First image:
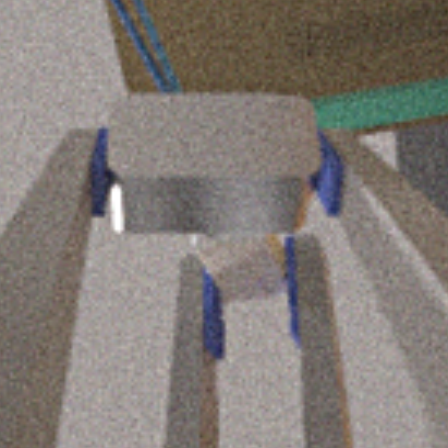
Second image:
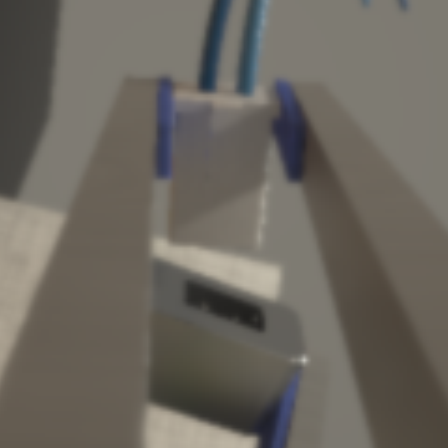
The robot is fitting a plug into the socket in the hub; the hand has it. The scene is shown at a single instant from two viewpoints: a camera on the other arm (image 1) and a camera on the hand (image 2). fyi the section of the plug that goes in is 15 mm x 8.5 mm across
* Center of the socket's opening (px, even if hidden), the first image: (194, 192)
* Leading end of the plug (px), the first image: (228, 225)
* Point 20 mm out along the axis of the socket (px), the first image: (190, 247)
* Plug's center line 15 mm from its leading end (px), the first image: (247, 260)
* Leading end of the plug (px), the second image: (212, 237)
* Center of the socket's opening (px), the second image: (224, 305)
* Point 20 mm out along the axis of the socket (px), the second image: (274, 210)
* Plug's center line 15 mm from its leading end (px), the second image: (220, 153)
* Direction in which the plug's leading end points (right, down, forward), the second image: [-0.07, 0.94, 0.32]
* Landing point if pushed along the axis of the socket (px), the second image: (185, 291)
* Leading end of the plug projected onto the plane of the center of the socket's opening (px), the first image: (233, 192)

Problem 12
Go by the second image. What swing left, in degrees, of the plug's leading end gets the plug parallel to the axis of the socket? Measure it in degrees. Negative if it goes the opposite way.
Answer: 19

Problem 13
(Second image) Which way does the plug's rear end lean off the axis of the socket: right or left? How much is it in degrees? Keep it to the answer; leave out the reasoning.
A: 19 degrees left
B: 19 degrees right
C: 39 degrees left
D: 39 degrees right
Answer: A
